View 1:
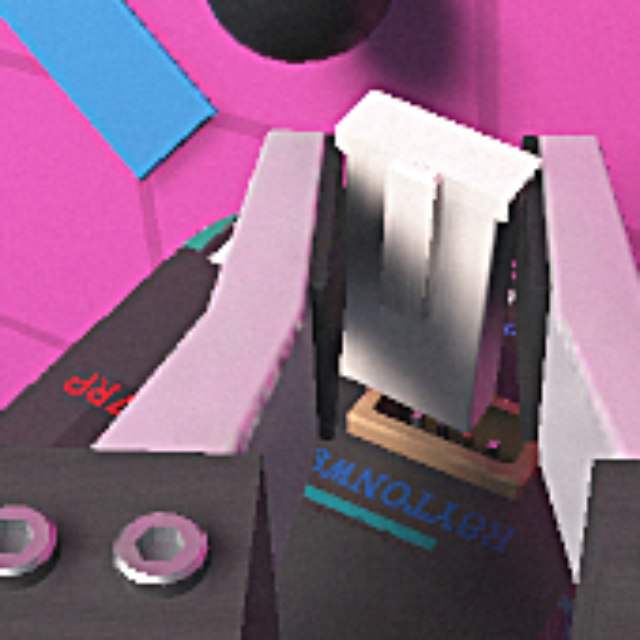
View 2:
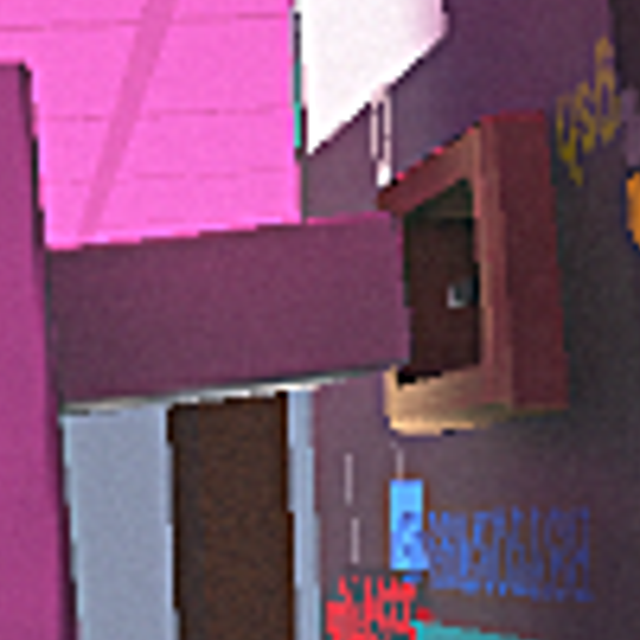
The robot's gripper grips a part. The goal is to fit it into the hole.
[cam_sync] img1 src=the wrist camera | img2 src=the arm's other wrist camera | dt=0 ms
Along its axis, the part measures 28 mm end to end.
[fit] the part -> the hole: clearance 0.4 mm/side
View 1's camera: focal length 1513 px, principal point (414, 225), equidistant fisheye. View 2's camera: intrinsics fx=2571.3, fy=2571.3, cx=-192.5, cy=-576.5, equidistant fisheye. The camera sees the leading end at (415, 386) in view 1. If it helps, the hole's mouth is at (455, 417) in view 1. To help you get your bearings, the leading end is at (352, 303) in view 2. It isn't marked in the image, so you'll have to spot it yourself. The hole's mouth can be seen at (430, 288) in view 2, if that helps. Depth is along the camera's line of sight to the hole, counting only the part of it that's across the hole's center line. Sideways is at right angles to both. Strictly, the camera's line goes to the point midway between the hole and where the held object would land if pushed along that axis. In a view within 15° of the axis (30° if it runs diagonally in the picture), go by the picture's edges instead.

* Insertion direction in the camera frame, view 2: [1.00, -0.03, -0.01]
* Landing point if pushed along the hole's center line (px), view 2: (405, 299)
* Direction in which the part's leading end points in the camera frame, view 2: [0.99, -0.05, 0.11]
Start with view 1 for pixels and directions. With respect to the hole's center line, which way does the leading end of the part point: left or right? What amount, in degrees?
3 degrees left
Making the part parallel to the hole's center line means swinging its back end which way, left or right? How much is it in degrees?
3 degrees left
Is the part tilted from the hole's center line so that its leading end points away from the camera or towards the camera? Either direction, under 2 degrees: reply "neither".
Away
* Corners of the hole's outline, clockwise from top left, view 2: (383, 225), (471, 172), (485, 363), (393, 388)
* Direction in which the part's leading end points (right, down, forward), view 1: [-0.06, 0.72, 0.69]
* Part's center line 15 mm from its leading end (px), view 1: (427, 263)
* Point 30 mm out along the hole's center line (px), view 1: (464, 125)
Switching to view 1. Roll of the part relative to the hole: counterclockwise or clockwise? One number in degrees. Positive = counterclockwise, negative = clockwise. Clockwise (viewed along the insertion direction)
0
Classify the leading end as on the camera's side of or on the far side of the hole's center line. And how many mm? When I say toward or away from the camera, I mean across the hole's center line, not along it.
1.9 mm to the far side
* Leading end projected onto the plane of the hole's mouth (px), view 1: (415, 401)
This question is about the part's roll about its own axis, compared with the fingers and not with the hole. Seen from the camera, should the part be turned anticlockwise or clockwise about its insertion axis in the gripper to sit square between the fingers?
Anticlockwise
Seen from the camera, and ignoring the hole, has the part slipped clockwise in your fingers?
Yes
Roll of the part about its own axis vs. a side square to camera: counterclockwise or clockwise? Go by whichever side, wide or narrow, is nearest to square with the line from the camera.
Clockwise
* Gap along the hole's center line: 1.8 mm
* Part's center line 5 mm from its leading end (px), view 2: (208, 321)
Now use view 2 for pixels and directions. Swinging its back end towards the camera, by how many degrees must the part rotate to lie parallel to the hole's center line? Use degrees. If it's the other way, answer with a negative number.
-6
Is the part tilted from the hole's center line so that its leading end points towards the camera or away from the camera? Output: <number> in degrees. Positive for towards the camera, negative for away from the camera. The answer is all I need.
-6
